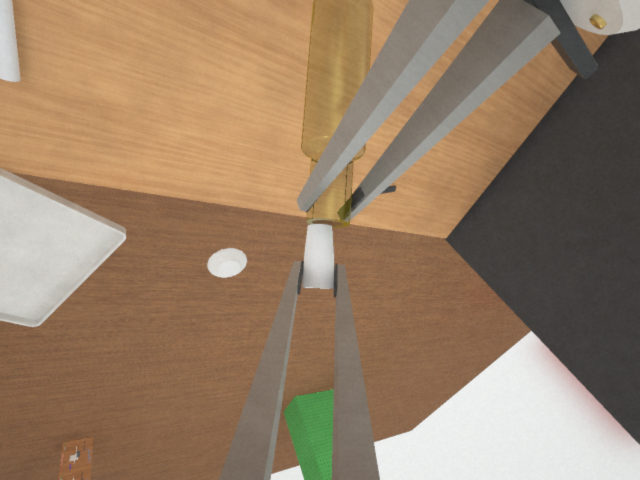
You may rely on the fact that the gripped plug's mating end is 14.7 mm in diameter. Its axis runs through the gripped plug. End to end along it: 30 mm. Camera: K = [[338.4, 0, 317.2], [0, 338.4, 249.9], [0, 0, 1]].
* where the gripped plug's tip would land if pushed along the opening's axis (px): (319, 225)
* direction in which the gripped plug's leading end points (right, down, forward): [0.03, -0.99, 0.12]
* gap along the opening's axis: 0 mm
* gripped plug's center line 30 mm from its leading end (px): (318, 287)
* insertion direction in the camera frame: [0.07, -0.99, 0.12]
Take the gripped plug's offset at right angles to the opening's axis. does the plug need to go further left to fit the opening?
no
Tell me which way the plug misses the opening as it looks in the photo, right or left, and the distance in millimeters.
Left, 4 millimeters
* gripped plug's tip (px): (319, 226)
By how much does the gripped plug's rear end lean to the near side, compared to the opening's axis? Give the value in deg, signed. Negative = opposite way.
0.2
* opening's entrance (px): (327, 223)
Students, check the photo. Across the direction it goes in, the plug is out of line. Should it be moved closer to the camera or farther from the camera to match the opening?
Closer
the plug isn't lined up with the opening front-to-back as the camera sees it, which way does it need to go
forward, toward the camera
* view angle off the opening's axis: 78.7 degrees
